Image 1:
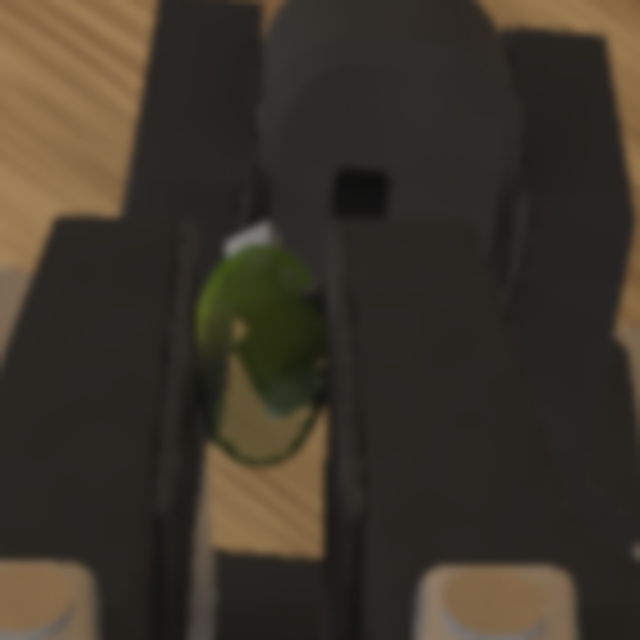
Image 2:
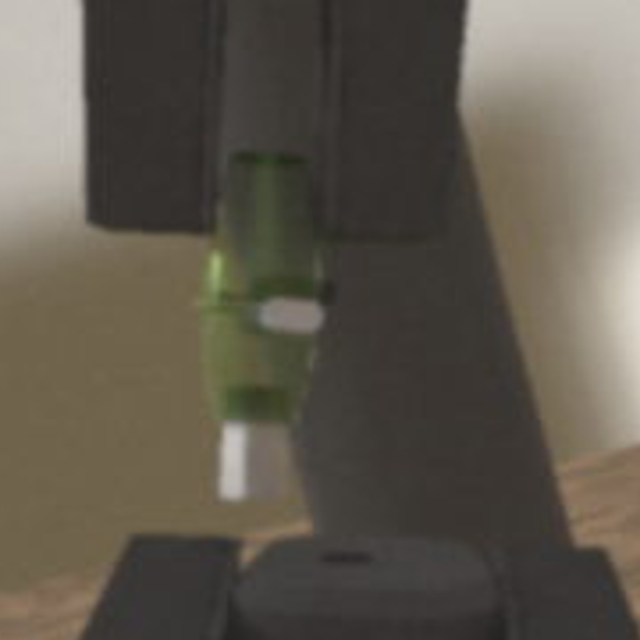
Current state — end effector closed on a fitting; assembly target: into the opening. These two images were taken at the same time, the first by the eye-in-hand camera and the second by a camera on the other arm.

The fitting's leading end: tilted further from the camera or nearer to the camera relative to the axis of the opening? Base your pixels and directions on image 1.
Further
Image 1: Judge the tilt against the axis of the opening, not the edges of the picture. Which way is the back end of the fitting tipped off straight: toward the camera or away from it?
The back end is tipped toward the camera.
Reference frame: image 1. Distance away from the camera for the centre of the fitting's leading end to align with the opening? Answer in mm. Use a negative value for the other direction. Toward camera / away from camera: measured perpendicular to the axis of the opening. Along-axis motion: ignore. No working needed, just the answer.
-1.9
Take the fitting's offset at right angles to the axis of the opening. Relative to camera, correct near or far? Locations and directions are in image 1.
Near
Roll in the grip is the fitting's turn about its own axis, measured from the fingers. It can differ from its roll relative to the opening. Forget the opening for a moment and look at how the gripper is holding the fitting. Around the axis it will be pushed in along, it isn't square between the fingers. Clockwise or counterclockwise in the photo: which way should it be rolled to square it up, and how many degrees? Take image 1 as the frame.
clockwise, 28.4 degrees
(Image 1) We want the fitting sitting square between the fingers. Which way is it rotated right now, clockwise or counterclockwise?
Right now it's rotated counterclockwise, by 28.4°.
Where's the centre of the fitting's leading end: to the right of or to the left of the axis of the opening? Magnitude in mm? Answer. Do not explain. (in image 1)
8.0 mm left
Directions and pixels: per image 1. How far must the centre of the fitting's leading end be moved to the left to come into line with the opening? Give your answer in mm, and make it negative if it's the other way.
-8.0
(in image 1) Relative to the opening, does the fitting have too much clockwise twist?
No.
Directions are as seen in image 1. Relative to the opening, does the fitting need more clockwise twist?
Yes.
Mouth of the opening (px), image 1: (361, 197)
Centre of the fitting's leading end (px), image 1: (259, 253)
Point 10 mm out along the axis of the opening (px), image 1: (367, 260)
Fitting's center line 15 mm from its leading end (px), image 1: (260, 336)
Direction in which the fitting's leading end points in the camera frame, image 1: [-0.03, -0.15, 0.99]
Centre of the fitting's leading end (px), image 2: (251, 499)
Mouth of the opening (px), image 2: (346, 557)
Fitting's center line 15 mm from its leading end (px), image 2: (261, 311)
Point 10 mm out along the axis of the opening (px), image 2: (351, 434)
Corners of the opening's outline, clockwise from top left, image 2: (319, 552), (374, 553), (374, 563), (317, 562)
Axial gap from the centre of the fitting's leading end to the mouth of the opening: 4.9 mm
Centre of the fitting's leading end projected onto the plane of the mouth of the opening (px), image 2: (249, 561)
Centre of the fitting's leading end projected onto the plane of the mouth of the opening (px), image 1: (260, 222)
